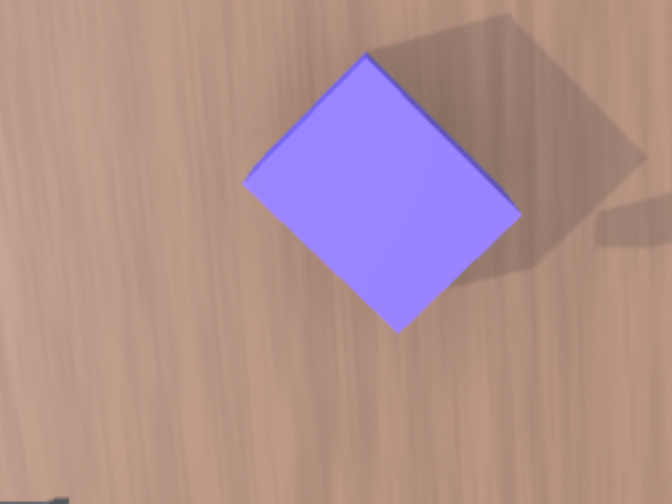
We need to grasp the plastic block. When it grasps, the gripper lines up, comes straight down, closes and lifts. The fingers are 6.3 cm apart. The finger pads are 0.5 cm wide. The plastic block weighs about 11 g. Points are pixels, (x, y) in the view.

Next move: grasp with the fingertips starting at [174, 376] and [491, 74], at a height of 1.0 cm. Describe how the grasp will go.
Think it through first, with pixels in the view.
Way in: clear.
The fingers overlap it by 0.8 cm from their tips.
Width at the pads: 2.3 cm
Once gripped, the pads press on it head-on.
Weight: about 11 g
Center of mass: [382, 188], 0.1 cm horizontally from the middle of where it's gripped
The pads can hold that.
Answer: It's held firmly, and lifts cleanly.
